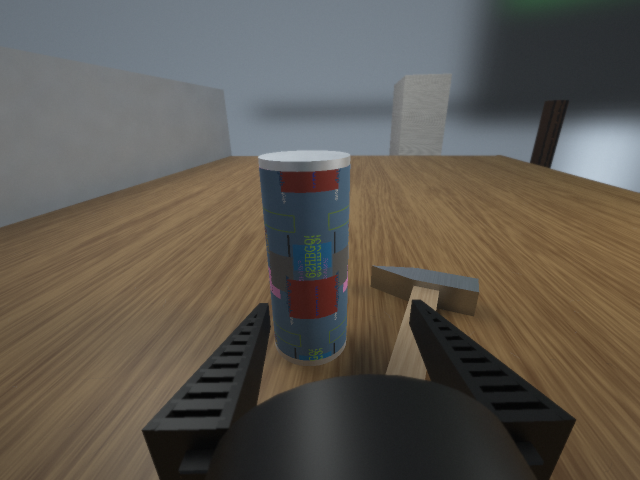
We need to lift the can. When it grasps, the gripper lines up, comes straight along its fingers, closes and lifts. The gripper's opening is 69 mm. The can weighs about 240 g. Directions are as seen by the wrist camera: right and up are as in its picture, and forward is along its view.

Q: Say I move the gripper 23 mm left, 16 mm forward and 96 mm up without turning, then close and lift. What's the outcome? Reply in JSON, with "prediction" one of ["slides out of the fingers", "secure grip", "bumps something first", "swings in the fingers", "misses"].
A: {"prediction": "misses"}

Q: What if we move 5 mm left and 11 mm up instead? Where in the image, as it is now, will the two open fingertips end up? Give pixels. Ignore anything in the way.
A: [260, 292] and [400, 289]

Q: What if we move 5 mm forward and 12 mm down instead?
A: [271, 335] and [407, 332]

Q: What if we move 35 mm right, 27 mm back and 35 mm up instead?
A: [344, 245] and [517, 241]

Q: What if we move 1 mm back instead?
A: [269, 315] and [411, 312]
